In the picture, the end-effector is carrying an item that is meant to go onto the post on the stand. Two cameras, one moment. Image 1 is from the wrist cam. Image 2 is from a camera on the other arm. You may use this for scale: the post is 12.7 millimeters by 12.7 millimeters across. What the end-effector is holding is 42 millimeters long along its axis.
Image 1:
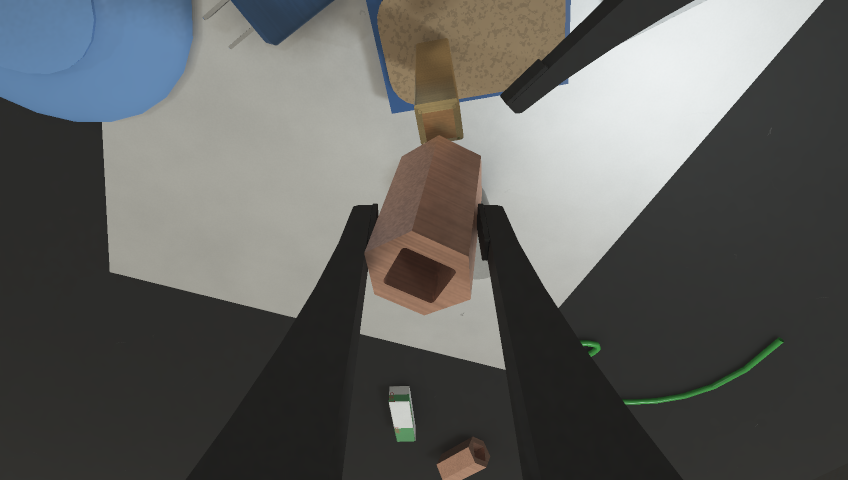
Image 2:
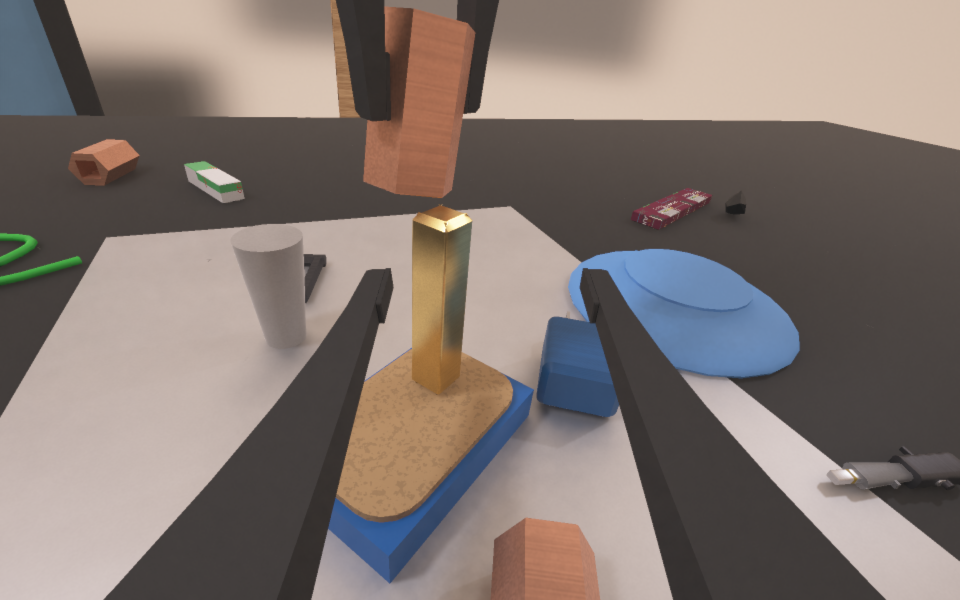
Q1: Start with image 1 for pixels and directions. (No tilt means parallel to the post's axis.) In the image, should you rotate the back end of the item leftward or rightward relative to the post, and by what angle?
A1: Rightward, 9.5°

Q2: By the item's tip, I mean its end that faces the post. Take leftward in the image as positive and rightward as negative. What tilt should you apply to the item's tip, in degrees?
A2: 9.5°

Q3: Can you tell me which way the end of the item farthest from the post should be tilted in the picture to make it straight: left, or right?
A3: Right

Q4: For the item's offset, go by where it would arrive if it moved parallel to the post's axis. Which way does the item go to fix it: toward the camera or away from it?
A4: Toward the camera, 14.0 mm.

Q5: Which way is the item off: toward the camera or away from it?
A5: Away from the camera, 14.0 mm.

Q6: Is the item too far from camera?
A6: Yes

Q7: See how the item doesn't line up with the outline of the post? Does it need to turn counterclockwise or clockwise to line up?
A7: counterclockwise

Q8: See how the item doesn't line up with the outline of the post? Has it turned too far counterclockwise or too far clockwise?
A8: clockwise
